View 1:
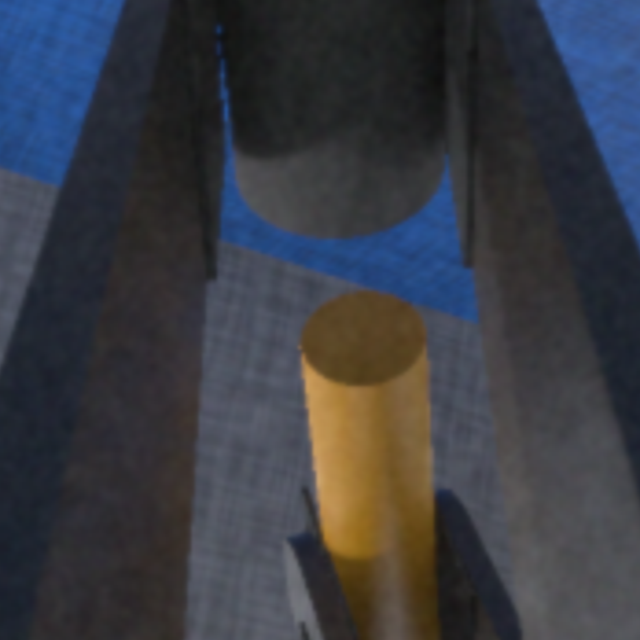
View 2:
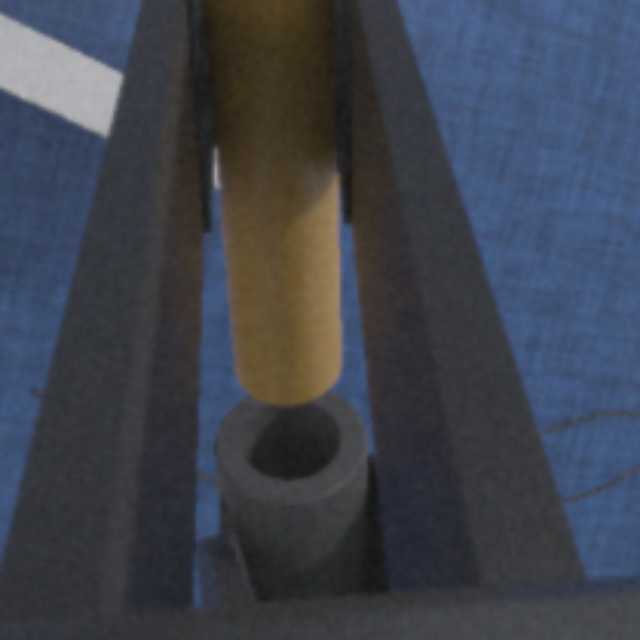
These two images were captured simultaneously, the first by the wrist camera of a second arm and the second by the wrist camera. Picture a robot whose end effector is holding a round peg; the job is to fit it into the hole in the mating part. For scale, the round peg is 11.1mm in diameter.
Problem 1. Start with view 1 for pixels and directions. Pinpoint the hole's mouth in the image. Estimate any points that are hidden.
(340, 167)
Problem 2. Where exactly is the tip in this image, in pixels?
(363, 337)
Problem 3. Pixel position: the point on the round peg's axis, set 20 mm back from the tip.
(375, 479)
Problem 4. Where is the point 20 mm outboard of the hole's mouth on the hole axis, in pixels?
(350, 329)
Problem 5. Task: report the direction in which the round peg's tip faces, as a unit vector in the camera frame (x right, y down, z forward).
[-0.02, -0.80, -0.59]
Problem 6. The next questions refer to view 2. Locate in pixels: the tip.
(288, 363)
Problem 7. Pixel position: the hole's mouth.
(291, 438)
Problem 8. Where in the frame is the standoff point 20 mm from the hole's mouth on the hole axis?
(286, 307)
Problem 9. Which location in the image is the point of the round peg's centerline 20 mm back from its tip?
(280, 215)
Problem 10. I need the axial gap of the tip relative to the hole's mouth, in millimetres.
16.3
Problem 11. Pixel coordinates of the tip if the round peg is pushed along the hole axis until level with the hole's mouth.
(292, 469)
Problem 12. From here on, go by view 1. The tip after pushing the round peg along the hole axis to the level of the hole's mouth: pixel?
(356, 201)
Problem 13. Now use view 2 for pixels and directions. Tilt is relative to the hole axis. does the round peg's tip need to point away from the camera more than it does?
no
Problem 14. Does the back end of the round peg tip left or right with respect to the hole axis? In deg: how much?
1° left
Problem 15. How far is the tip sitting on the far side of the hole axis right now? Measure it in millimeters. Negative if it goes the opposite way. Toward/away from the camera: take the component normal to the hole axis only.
-4.3
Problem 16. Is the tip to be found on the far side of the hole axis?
No
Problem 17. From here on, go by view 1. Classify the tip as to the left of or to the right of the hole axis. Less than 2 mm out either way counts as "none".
none
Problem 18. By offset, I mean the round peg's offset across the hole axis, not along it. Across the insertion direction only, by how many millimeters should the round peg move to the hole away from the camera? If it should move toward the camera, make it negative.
+4.2 mm
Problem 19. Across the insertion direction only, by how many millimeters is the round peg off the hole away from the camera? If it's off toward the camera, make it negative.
-4.2 mm
